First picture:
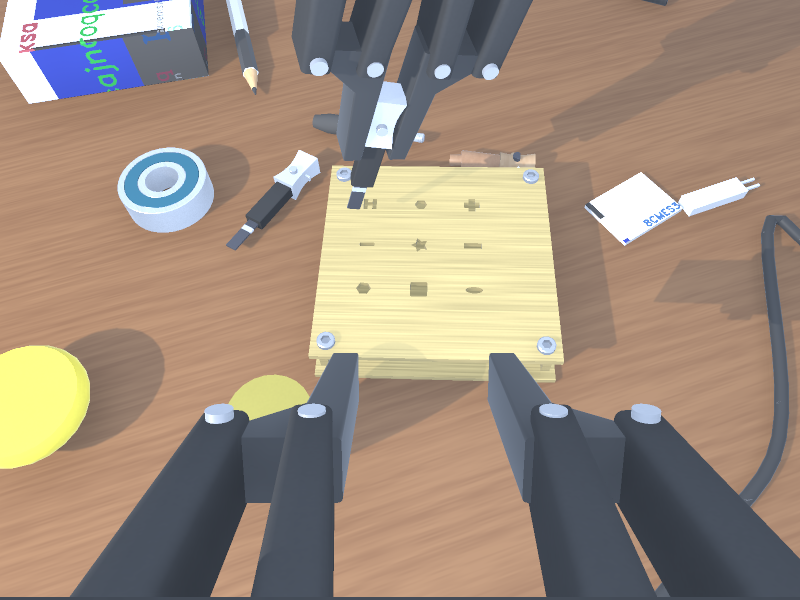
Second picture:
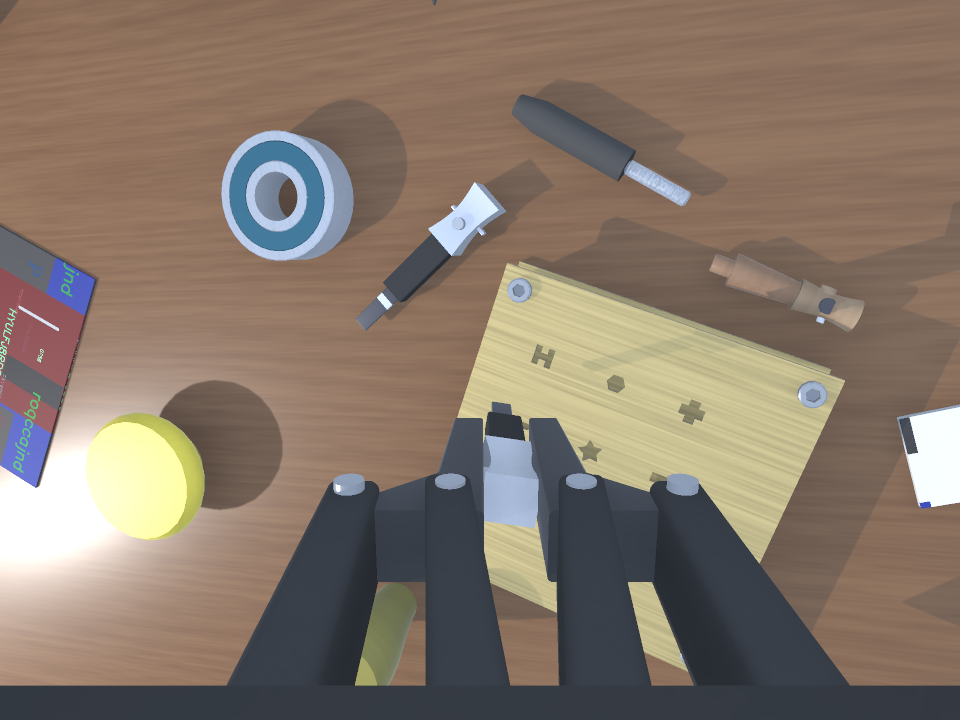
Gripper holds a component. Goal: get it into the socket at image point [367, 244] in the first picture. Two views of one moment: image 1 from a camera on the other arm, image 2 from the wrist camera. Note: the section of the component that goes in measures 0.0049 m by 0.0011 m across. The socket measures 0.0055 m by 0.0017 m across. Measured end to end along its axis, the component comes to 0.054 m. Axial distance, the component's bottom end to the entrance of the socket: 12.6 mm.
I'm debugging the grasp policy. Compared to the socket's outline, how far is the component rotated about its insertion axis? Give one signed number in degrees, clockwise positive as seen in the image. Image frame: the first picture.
-9°
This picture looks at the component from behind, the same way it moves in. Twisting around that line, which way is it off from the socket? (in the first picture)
Counterclockwise.
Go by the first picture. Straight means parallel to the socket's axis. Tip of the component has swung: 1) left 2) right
1
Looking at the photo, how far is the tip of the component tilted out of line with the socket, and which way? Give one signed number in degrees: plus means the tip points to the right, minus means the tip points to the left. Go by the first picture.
-16°
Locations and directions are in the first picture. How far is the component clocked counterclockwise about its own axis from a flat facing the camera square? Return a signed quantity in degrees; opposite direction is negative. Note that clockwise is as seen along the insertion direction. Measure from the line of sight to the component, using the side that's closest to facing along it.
18
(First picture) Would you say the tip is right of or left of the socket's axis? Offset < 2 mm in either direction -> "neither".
Left
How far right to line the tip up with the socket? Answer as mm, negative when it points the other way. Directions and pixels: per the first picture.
3.2
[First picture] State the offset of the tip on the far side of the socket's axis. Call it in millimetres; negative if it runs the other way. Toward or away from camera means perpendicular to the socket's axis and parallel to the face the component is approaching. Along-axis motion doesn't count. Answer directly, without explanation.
7.7
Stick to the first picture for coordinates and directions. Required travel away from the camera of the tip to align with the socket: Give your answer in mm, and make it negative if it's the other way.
-7.7
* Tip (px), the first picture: [353, 207]
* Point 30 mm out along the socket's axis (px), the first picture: [360, 191]
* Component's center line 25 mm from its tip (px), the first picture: [367, 160]
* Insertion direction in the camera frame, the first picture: [0.03, 0.52, 0.86]
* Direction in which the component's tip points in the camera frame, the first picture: [-0.25, 0.50, 0.83]
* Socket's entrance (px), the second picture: [519, 423]
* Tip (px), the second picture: [501, 404]
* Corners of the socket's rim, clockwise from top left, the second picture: [511, 417], [530, 424], [528, 430], [509, 423]
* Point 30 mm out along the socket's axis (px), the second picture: [491, 457]
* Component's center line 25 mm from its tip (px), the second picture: [504, 440]
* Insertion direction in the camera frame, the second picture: [0.27, -0.16, 0.95]
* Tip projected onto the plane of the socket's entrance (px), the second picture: [512, 394]
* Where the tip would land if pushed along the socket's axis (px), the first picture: [356, 229]
